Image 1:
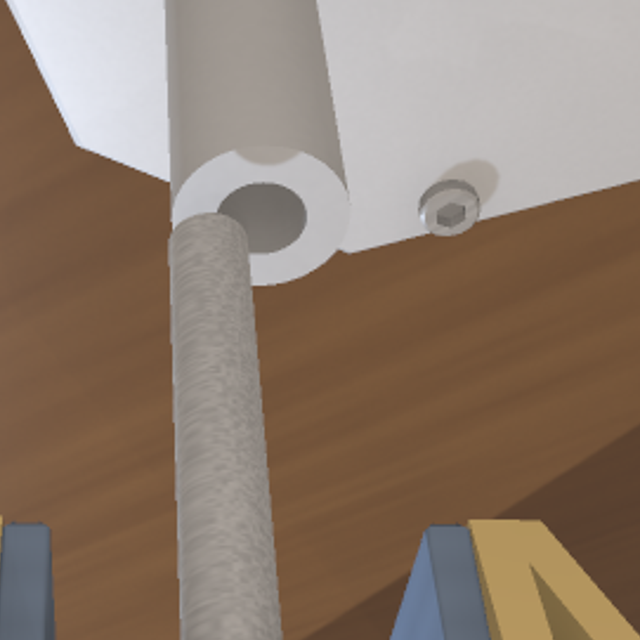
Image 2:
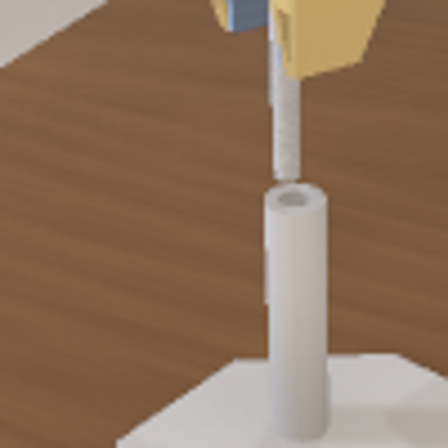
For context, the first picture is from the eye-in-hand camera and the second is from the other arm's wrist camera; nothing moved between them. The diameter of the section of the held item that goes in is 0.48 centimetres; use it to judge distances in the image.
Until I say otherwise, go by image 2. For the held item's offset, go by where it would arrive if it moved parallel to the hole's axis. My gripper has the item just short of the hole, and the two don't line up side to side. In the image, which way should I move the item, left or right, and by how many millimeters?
Right, 1.1 mm
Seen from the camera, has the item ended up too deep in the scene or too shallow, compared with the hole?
Too deep
